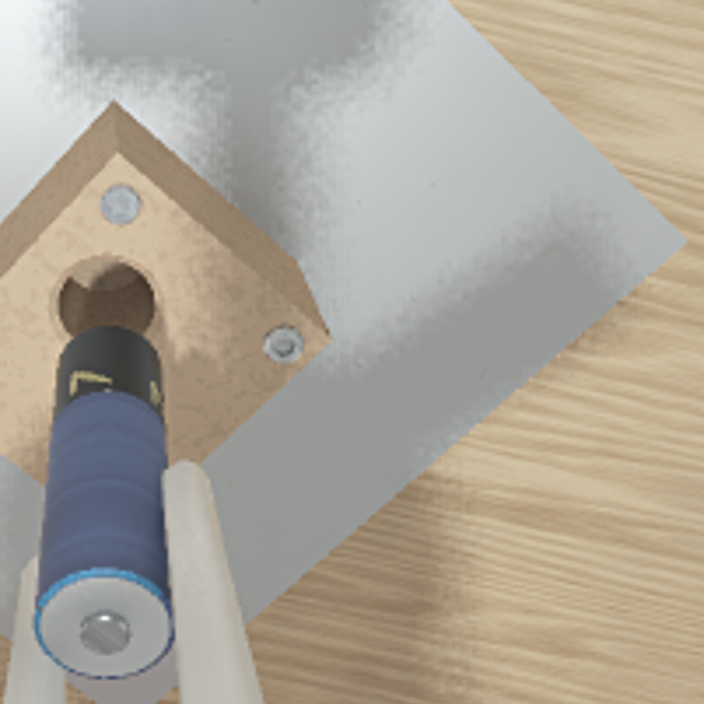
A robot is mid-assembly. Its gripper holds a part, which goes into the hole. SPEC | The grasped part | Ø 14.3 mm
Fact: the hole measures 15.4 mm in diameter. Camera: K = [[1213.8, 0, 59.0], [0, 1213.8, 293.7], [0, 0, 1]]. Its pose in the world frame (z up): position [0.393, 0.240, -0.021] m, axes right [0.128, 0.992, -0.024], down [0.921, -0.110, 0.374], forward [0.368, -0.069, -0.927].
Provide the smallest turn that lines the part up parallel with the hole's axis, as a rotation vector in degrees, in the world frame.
[-2, -5, 0]

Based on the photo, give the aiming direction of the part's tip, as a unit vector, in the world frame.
[-0.09, 0.03, -1.00]

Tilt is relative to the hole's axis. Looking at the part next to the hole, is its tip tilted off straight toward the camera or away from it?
Its tip is tilted off toward the camera.

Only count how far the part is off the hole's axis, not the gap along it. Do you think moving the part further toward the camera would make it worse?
Yes

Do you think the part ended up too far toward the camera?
Yes

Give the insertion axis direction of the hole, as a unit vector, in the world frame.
[0.00, 0.00, -1.00]
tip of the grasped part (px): (109, 370)
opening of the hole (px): (106, 309)
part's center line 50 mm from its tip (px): (105, 628)
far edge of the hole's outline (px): (108, 354)
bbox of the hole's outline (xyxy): [57, 263, 155, 354]
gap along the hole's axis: 25.8 mm
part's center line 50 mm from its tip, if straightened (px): (116, 592)
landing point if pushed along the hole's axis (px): (107, 298)
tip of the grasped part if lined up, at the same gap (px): (108, 382)
